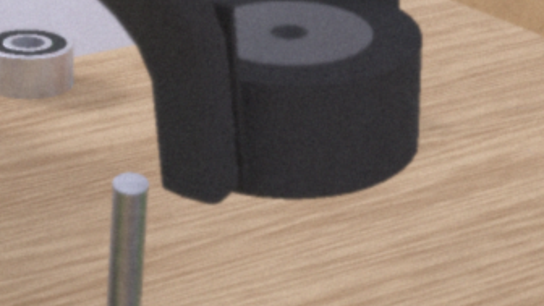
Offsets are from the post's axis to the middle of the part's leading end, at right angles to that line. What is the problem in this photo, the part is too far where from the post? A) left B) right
B
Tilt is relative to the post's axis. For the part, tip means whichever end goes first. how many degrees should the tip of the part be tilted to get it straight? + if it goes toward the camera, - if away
-10°
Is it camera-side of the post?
No.
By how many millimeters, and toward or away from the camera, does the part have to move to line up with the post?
5.9 mm toward the camera.
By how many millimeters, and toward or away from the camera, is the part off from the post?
5.9 mm away from the camera.
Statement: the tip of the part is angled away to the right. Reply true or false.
true
